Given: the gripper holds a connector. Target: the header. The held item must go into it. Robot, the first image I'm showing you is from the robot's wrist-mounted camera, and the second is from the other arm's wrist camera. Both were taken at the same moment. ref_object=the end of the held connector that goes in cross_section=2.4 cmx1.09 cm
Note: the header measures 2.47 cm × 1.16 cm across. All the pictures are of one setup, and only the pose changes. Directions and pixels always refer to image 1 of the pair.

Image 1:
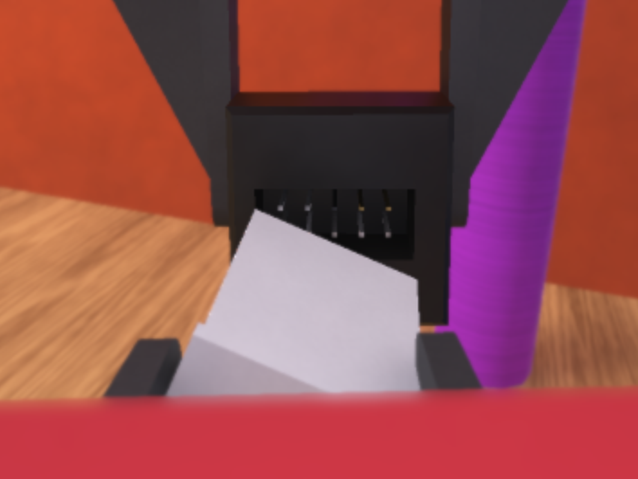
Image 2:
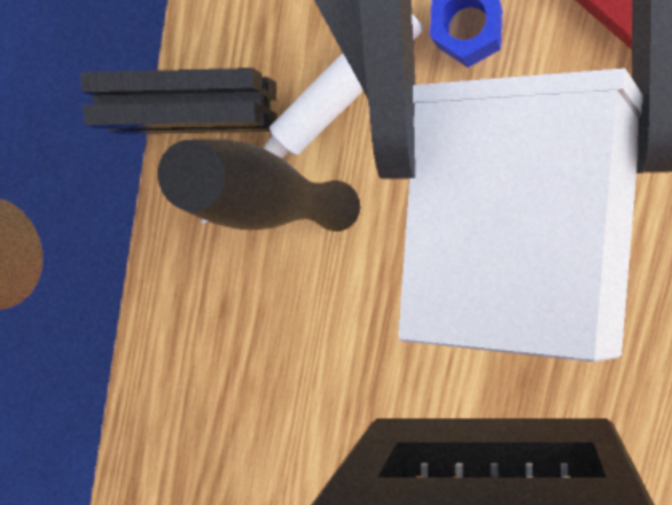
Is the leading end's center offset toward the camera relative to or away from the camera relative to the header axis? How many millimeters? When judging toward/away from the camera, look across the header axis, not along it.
3 mm away
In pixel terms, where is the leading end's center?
x=320, y=275
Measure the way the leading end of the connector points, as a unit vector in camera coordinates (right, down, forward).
[0.10, -0.29, 0.95]
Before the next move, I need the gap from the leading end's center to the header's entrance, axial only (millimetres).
12

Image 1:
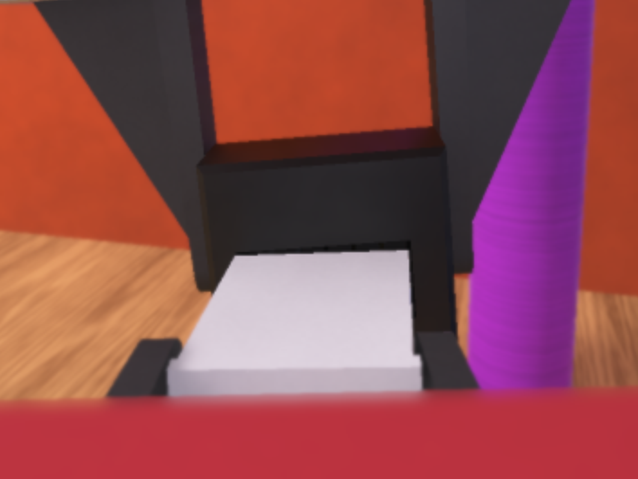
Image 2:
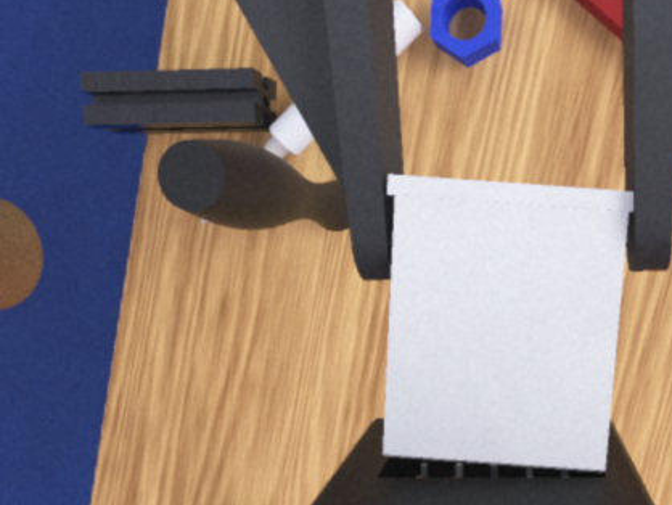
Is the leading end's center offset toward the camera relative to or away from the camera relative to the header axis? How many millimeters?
0 mm
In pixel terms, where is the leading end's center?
x=323, y=289
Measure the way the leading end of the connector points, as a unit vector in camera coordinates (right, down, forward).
[0.11, -0.19, 0.98]
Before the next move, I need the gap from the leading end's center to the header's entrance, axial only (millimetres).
1

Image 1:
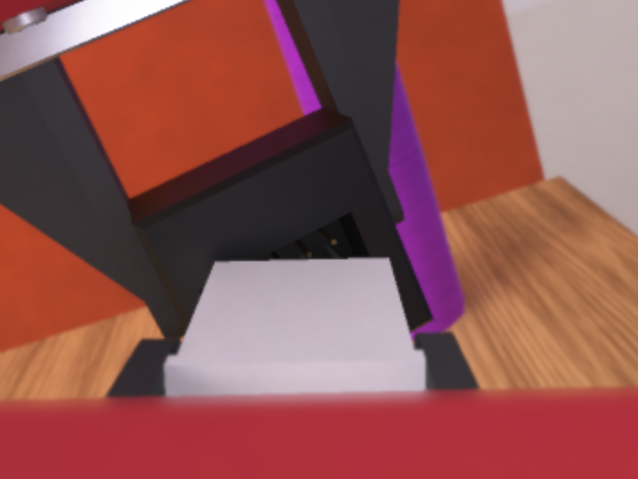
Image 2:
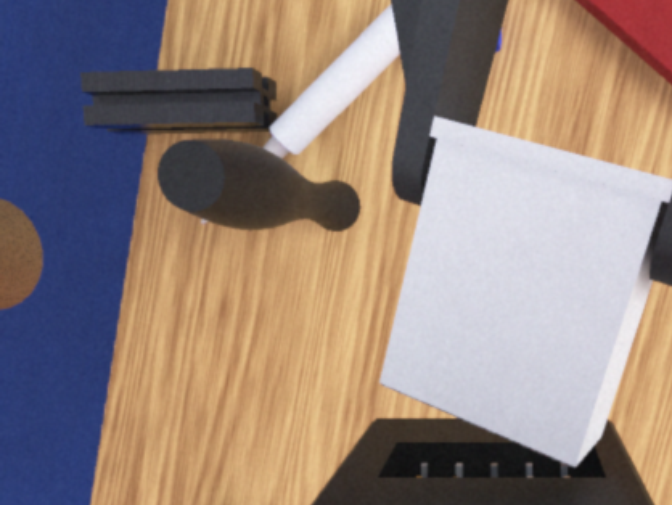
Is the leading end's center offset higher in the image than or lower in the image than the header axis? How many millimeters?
0 mm
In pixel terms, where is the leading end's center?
x=303, y=296
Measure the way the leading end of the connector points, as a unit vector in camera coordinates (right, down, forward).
[0.00, -0.14, 0.99]
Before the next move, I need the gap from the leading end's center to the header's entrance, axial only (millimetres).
6

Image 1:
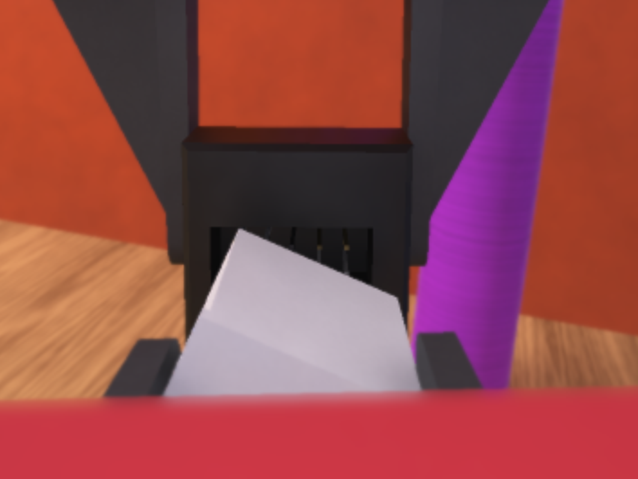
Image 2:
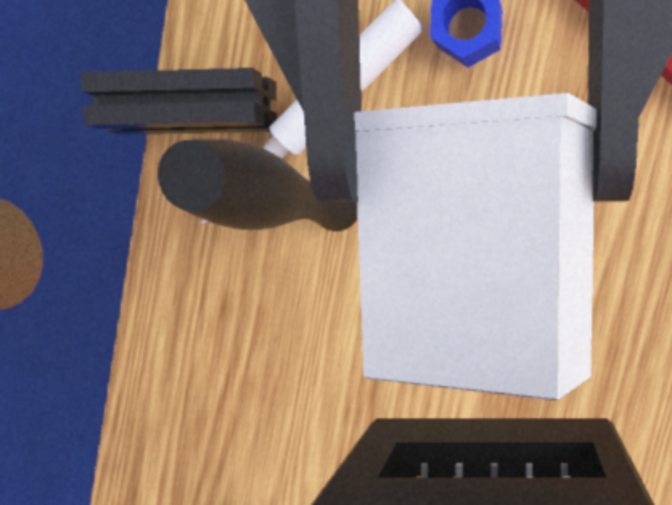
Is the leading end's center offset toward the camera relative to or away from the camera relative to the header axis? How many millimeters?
1 mm away
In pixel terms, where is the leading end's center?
x=302, y=296
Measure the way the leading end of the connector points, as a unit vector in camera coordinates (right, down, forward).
[0.00, -0.14, 0.99]
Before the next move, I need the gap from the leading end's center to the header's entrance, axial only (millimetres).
9
